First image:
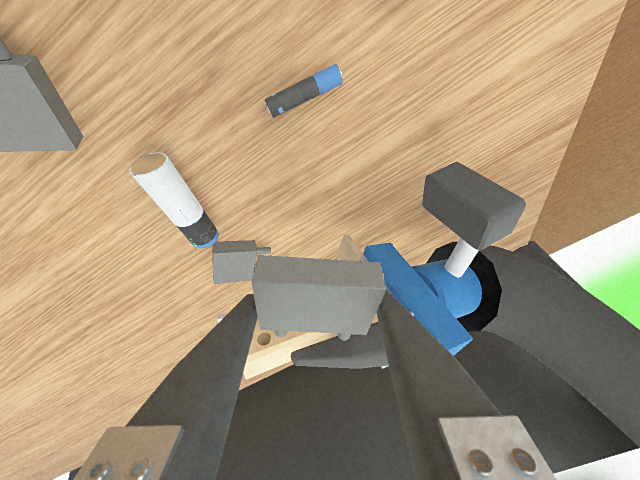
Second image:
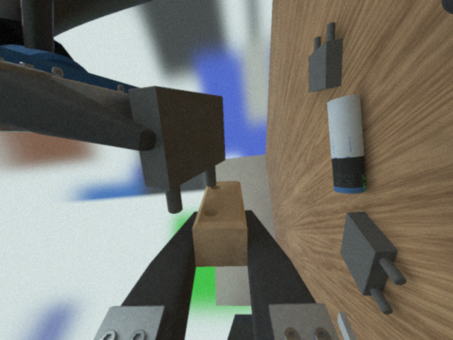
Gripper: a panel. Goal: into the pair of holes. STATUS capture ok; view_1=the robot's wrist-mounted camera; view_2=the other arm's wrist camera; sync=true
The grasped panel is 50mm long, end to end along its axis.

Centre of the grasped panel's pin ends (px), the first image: (312, 333)
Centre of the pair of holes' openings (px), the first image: (293, 327)
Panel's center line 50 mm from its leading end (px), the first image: (320, 271)
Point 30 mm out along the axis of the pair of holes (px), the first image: (293, 295)
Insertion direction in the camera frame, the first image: [-0.07, 0.73, 0.68]
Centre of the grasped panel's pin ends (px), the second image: (196, 196)
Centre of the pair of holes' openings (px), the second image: (213, 198)
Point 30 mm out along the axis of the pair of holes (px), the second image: (210, 145)
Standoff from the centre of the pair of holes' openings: 5 mm
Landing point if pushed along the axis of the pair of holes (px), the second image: (196, 204)
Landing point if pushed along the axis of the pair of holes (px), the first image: (312, 337)
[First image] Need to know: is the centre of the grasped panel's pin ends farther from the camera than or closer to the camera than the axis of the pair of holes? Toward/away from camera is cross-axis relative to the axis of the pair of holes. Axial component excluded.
Closer
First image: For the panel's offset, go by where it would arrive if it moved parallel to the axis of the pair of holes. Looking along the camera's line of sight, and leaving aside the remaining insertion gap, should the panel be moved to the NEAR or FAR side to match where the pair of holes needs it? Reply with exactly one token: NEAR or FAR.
FAR
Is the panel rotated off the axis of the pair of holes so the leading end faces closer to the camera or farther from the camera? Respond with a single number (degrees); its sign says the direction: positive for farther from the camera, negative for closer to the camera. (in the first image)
0
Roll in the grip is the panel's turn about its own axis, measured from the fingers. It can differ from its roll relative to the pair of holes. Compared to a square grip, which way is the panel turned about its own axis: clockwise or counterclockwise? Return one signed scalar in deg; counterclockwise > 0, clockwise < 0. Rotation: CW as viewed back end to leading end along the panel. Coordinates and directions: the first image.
-1
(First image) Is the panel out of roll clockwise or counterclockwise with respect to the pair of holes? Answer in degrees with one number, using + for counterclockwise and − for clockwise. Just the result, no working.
-24
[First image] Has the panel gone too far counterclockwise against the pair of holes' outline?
No
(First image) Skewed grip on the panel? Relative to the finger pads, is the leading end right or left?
Left
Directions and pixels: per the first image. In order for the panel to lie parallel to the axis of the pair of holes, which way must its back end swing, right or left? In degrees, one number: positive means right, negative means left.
-1
